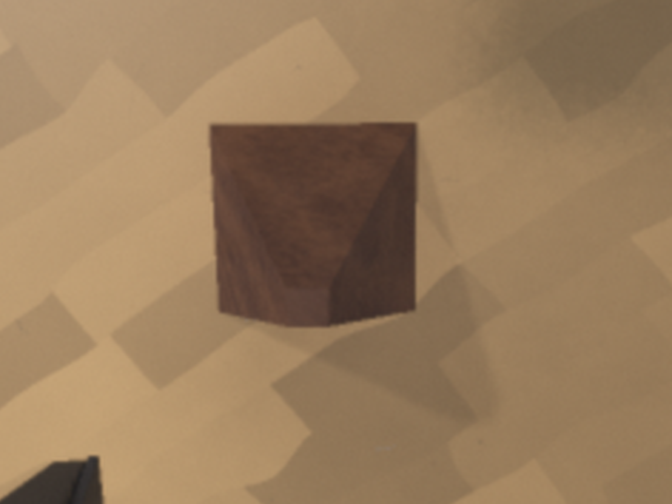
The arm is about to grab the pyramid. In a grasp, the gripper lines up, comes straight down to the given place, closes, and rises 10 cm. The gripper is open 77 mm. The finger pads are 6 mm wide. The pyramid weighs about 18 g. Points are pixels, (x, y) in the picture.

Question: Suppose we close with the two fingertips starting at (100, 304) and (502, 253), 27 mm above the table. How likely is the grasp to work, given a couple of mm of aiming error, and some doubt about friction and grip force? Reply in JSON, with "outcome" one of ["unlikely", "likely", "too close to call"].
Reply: {"outcome": "likely"}
